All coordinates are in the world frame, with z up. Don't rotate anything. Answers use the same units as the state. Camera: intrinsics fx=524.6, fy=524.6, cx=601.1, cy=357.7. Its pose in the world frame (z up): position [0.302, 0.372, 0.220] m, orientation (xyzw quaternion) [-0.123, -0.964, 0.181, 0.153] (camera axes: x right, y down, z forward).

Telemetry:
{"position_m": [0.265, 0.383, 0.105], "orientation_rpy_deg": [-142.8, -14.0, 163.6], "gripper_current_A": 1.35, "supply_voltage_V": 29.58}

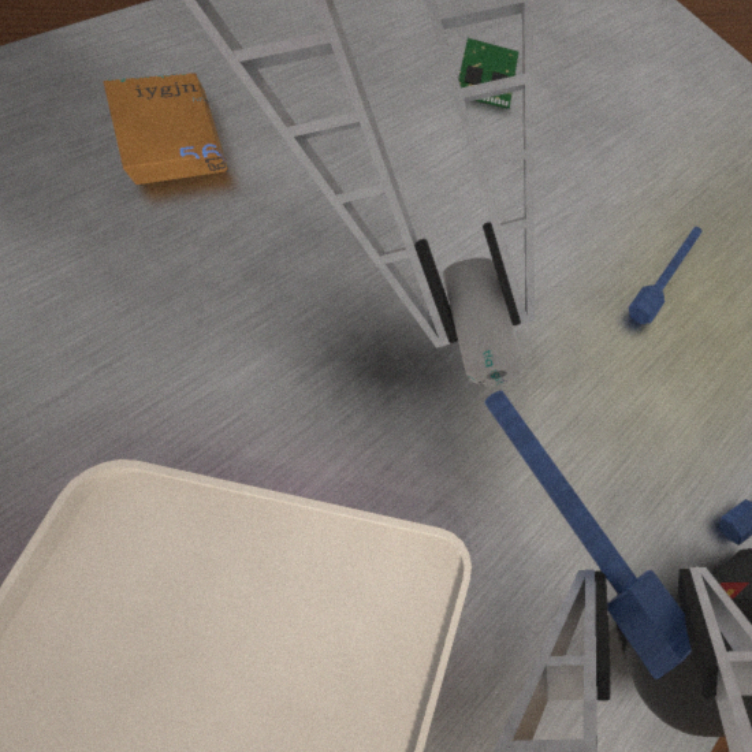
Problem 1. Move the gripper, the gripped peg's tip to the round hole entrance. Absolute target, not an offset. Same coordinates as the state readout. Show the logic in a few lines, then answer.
Now at [0.265, 0.383, 0.105]
Move by [-0.003, -0.007, -0.005]
x: 0.265 - 0.003 = 0.262
y: 0.383 - 0.007 = 0.376
z: 0.105 - 0.005 = 0.100
=> [0.262, 0.376, 0.100]
